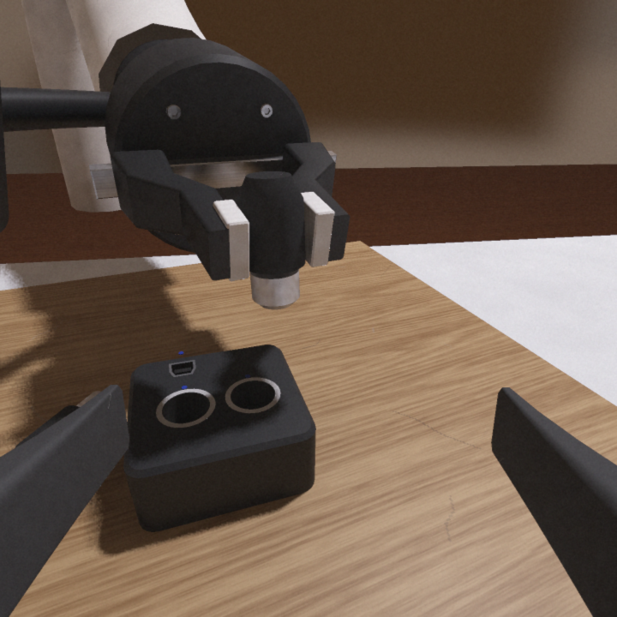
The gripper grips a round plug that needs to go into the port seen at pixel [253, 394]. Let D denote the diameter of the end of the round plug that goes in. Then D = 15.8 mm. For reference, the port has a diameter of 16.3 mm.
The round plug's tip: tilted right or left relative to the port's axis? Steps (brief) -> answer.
Tip at (276, 302)
30 mm back along its center line: (270, 212)
If it were straight, that would be at (273, 213)
The difference has a component of 2.9 px left
At about 3.34 px/mm, that's 2.9 / 3.34 = 0.9 mm
Its back end leans asin(0.9 / 30) = 2° that way, so its tip points right
Answer: right
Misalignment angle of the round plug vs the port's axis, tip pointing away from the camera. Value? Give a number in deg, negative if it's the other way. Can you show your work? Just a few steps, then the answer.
Tip at (276, 302)
30 mm back along its center line: (270, 212)
If it were straight, that would be at (273, 213)
The difference has a component of 1.0 px farther from the camera
At about 0.94 px/mm, that's 1.0 / 0.94 = 1.1 mm
Its back end leans asin(1.1 / 30) = 2° that way, so its tip points closer to the camera
Answer: -2
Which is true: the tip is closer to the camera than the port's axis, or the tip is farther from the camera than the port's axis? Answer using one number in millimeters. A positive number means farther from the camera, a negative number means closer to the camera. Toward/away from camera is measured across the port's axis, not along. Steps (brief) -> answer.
Tip at (276, 302), port at (253, 394)
Gap along the axis ≈ 35.5 mm
Pushed straight in, it lands at (279, 386)
Its miss has a component of 6.0 px farther from the camera
Scale that way ≈ 1.73 px/mm
Offset = 6.0 / 1.73 = 3.5 mm
Answer: 3.5
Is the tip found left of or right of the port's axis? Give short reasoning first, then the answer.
Tip at (276, 302), port at (253, 394)
Gap along the axis ≈ 35.5 mm
Pushed straight in, it lands at (279, 386)
Its miss has a component of 26.4 px right
Scale that way ≈ 2.73 px/mm
Offset = 26.4 / 2.73 = 9.7 mm
Answer: right
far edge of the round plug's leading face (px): (275, 295)
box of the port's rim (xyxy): [230, 380, 275, 409]
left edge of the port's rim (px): (230, 396)
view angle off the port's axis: 51°
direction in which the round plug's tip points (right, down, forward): [0.02, 0.89, 0.46]
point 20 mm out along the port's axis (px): (249, 348)
